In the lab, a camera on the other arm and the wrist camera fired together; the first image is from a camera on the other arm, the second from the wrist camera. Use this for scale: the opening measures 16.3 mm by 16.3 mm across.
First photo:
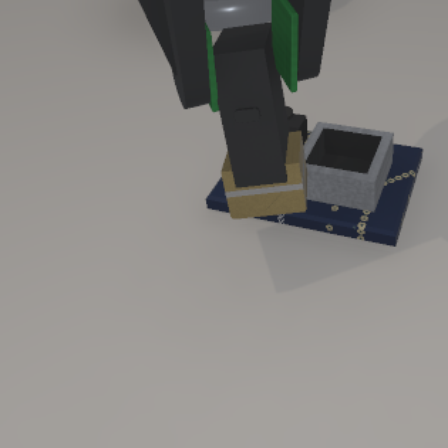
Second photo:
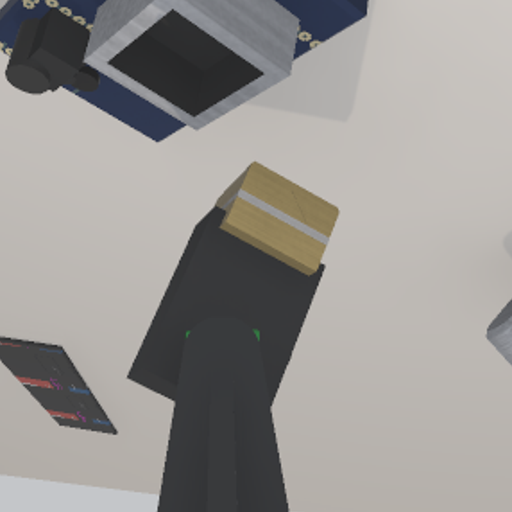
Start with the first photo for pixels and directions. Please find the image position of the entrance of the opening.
(344, 149)
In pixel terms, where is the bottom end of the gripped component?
(271, 197)
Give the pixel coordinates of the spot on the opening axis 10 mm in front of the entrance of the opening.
(343, 117)
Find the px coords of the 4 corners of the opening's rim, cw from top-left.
(323, 127), (382, 136), (367, 174), (304, 163)
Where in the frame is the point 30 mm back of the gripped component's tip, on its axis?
(248, 70)
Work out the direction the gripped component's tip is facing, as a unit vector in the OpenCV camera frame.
[0.14, 0.90, 0.40]
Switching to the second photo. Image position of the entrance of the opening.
(184, 68)
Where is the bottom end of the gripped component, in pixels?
(277, 201)
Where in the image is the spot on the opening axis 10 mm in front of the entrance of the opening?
(171, 127)
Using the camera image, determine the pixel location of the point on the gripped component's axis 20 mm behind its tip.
(233, 305)
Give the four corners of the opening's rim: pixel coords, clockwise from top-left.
(106, 62), (172, 8), (265, 73), (194, 117)
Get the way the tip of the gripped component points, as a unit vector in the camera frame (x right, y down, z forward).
[0.38, -0.87, 0.31]
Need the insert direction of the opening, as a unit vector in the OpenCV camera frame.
[0.18, -0.92, 0.35]
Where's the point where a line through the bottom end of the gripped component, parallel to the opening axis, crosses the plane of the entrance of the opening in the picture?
(281, 175)
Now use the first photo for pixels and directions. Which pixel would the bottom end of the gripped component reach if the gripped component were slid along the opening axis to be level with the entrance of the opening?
(273, 213)
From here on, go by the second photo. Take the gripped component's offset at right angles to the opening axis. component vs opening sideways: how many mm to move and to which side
17.8 mm, left
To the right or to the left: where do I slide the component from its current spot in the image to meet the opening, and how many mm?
To the left, 17.8 mm
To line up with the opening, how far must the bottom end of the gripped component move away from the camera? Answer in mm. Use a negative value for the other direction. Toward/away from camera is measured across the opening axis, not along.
-23.1
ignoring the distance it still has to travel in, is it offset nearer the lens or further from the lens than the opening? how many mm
further from the lens, 23.1 mm
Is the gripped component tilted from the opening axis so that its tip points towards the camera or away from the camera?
Towards
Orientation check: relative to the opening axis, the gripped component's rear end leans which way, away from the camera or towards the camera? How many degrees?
Away, 1.9°
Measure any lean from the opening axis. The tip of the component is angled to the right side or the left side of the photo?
It is angled to the right side.
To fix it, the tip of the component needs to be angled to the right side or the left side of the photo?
It needs to be angled to the left side.
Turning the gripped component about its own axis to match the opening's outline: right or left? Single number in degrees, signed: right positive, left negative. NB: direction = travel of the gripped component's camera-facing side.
18.8
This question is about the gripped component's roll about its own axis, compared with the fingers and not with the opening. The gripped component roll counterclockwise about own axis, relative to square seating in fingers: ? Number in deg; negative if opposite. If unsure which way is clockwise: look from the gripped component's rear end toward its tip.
-22.7
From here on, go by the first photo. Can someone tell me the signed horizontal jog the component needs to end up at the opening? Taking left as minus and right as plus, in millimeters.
+18.0 mm
